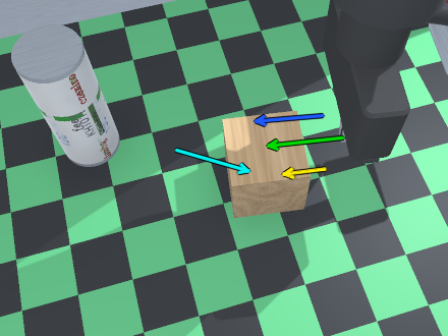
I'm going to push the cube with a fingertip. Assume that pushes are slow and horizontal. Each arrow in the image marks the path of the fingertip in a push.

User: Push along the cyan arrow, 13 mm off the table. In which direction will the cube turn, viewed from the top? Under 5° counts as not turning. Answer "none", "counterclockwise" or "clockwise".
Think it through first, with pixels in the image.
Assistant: The push goes from (176, 150) to (248, 170).
In the image, it goes mostly right.
The center of mass is at (264, 165). Projected to the push's height, it's at (264, 176).
The push's line passes through the center of mass.
Pushing right, through the center of mass, slides it with almost no turn.
Answer: none
